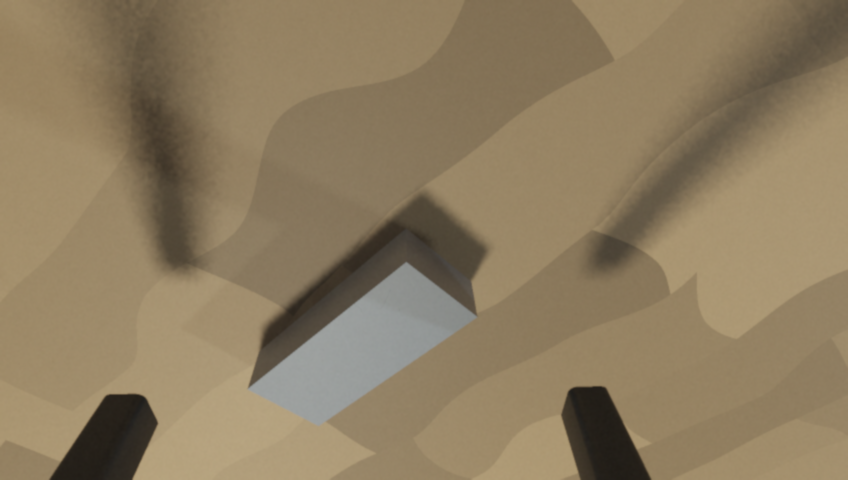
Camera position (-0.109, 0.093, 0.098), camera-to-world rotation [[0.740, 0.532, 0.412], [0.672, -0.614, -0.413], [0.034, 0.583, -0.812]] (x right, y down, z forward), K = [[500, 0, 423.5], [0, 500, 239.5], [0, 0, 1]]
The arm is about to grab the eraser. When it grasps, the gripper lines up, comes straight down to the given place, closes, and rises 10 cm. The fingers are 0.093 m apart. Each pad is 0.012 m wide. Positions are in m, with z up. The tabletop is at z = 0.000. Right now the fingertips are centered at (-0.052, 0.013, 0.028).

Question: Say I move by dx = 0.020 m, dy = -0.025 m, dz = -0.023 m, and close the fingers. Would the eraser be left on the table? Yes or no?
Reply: Yes

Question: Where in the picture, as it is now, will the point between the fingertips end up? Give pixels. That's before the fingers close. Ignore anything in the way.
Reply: (367, 405)

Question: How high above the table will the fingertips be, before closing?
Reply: 0.004 m
